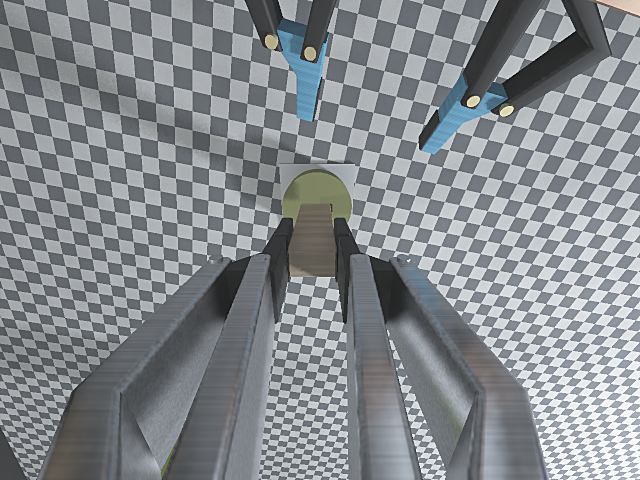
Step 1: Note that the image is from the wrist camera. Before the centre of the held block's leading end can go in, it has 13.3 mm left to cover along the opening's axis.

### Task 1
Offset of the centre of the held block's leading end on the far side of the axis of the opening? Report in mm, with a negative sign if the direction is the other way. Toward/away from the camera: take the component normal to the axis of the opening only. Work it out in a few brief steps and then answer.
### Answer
Tip at x=315, y=212, opening at x=317, y=212
Gap along the axis ≈ 13.3 mm
Pushed straight in, it lands at x=315, y=207
Its miss has a component of 4.8 px closer to the camera
Scale that way ≈ 1.2 px/mm
Offset = 4.8 / 1.2 = 4.0 mm
Answer: -4.0
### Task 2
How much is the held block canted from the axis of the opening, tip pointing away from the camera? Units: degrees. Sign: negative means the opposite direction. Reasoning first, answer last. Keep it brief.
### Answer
Tip at x=315, y=212
50 mm back along its center line: x=313, y=237
If it were straight, that would be at x=313, y=237
The difference has a component of 0.6 px farther from the camera
At about 1.64 px/mm, that's 0.6 / 1.64 = 0.4 mm
Its rear end leans asin(0.4 / 50) = 0° that way
Answer: 0
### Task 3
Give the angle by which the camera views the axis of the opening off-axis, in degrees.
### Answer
16
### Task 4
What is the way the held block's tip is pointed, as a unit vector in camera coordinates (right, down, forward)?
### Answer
[0.00, -0.40, 0.92]
